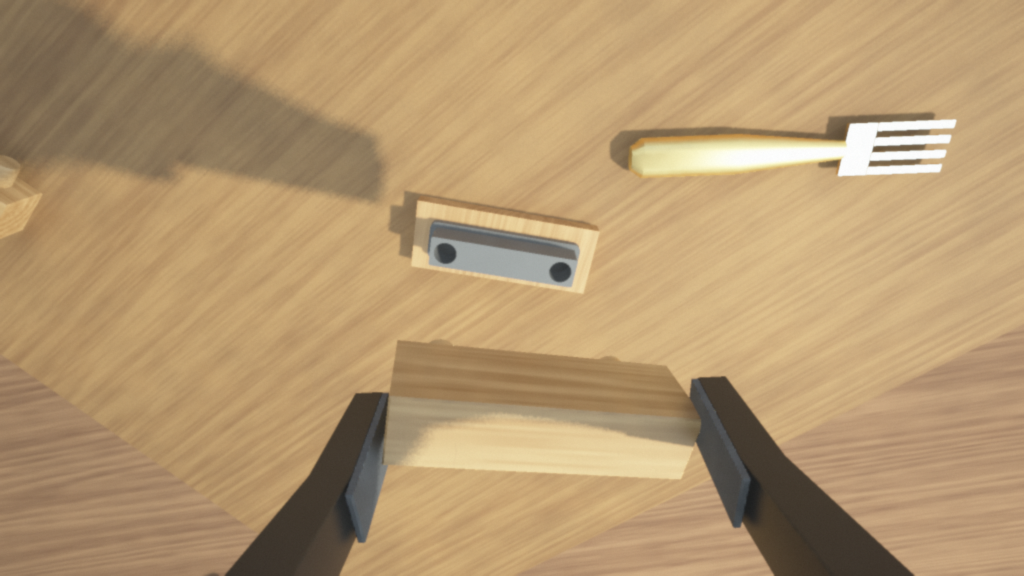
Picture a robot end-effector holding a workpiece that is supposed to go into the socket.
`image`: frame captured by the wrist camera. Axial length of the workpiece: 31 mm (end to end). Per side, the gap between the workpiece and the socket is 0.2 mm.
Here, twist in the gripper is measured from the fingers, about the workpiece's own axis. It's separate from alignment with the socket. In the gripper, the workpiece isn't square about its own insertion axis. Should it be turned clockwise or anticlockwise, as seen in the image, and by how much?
anticlockwise, 13.9°

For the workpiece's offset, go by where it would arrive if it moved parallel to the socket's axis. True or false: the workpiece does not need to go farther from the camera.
False

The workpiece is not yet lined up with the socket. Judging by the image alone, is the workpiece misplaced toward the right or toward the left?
Toward the right

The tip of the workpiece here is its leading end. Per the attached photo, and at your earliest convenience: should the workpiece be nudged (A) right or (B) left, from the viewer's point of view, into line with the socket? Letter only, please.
B

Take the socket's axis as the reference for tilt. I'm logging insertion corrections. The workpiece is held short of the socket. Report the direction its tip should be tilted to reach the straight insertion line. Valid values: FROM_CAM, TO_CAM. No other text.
TO_CAM

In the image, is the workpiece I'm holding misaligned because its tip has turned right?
No
